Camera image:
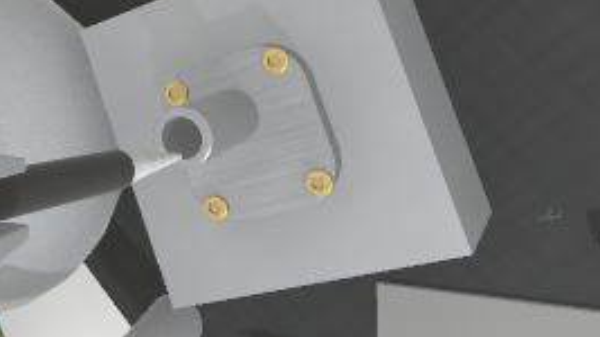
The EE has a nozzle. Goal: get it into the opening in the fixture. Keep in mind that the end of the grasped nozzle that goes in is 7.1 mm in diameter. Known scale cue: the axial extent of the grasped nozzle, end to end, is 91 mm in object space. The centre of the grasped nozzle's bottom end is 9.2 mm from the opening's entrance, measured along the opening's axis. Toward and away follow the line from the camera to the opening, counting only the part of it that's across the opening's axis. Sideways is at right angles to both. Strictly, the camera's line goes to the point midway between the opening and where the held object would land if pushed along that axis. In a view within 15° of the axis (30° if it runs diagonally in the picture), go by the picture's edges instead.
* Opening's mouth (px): [181, 138]
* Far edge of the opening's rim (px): [163, 146]
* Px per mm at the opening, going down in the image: 4.3
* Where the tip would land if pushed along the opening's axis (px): [194, 148]
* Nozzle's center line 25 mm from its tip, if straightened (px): [130, 179]

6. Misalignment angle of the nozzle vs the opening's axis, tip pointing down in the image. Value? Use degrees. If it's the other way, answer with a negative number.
5.3

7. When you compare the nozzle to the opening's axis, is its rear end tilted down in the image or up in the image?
Up

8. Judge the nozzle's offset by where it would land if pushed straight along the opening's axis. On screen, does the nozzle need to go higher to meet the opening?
Yes

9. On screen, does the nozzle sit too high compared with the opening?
No

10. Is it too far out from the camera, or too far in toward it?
Too far in toward the camera, 1.8 mm.

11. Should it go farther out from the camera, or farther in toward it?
Farther out from the camera, 1.8 mm.
